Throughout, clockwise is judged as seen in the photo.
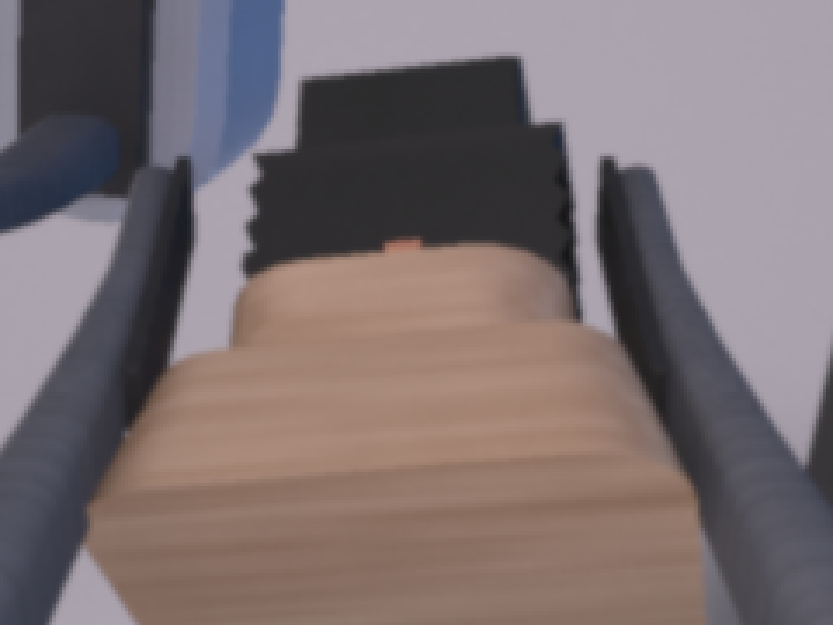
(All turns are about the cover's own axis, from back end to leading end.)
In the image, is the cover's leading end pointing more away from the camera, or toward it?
away
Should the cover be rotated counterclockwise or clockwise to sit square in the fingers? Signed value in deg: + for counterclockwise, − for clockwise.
-10
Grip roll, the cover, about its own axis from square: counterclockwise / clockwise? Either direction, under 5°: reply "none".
counterclockwise
